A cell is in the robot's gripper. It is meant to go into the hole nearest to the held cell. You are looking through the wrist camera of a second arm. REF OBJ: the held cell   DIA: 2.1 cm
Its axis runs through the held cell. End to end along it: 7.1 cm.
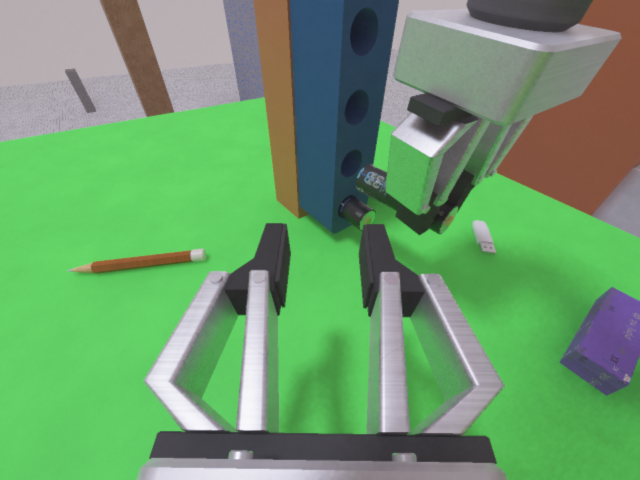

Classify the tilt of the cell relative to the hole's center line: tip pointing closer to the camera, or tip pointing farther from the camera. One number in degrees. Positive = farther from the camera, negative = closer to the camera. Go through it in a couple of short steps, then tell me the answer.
If it were straight, the cell would be seen about 55° from end-on
It's seen about 59° from end-on
Its tail end leans 59 - 55 = 4° farther from the camera, so its tip points closer to the camera
So: -4
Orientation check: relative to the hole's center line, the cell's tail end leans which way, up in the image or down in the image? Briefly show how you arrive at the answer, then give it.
Tip at (364,177)
50 mm back along its center line: (421,206)
If it were straight, that would be at (418,208)
The difference has a component of 3.3 px up in the image
At about 1.56 px/mm, that's 3.3 / 1.56 = 2.1 mm
Its tail end leans asin(2.1 / 50) = 2° that way, so its tip points down in the image
So: Up
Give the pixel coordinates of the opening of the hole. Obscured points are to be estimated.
(351,163)
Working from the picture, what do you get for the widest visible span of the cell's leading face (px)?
28 px
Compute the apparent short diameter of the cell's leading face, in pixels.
14 px
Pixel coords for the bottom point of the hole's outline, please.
(344,176)
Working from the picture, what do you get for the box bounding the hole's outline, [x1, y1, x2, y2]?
[340, 149, 362, 177]
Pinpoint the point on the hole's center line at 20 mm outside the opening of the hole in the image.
(369,174)
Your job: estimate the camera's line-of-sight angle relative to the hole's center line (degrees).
52°
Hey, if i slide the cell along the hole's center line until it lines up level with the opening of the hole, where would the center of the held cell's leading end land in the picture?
(349,168)
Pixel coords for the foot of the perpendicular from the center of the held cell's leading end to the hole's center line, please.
(367,172)
